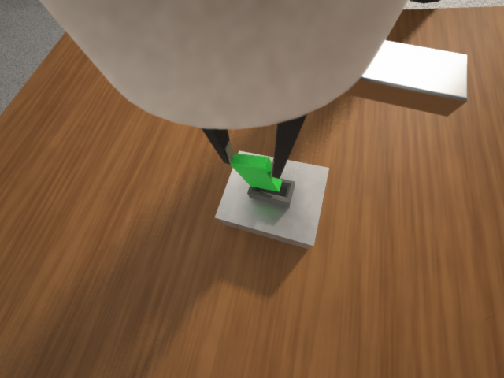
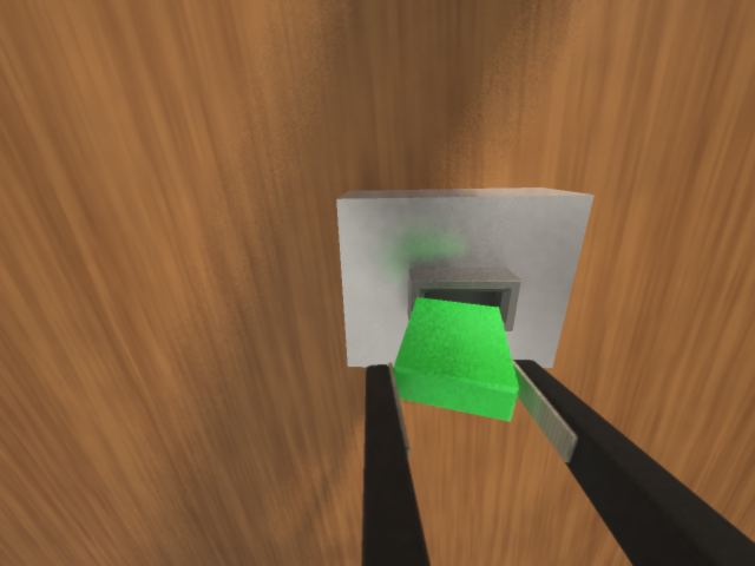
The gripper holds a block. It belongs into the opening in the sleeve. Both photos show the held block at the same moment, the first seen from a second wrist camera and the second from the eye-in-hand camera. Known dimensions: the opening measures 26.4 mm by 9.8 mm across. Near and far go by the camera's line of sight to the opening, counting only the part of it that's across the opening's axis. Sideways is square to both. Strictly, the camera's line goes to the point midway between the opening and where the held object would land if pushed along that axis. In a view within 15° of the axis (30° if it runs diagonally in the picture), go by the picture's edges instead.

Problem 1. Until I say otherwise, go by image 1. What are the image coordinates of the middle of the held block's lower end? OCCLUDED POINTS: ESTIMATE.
[266, 184]
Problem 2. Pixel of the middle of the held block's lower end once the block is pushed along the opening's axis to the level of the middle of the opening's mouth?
[266, 186]
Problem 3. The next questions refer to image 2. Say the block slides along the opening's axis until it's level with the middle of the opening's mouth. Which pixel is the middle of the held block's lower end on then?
[452, 307]
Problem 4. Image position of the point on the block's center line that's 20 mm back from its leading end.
[453, 347]
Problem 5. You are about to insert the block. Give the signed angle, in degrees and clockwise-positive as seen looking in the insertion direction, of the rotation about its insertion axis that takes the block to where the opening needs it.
-2°
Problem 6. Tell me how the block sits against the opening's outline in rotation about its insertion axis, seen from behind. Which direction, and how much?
Clockwise, 2 degrees
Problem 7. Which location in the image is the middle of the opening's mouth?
[463, 307]
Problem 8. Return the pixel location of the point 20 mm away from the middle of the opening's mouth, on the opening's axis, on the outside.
[480, 339]
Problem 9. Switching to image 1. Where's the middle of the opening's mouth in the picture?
[271, 187]
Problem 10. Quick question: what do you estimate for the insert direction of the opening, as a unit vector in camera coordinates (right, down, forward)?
[0.15, 0.35, 0.92]
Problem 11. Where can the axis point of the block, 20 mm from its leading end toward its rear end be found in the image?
[257, 173]
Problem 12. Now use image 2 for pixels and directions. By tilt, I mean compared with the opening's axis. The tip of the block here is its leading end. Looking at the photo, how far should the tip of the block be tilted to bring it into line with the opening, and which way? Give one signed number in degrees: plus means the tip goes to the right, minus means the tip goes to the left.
-12°
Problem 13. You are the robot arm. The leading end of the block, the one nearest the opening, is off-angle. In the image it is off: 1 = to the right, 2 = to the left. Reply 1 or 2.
1
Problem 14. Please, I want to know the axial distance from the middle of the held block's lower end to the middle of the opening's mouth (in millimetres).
4
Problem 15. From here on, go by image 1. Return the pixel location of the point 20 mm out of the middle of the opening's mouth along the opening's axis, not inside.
[269, 177]
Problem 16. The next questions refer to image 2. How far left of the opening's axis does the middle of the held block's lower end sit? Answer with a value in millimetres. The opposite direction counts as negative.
+3
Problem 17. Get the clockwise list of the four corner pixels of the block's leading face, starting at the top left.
[419, 298], [495, 308], [491, 328], [417, 318]
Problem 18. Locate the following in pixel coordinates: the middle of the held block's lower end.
[454, 313]
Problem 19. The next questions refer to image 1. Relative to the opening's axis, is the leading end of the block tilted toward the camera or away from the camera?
Toward
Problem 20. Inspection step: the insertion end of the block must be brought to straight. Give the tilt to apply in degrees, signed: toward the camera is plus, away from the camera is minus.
-5°
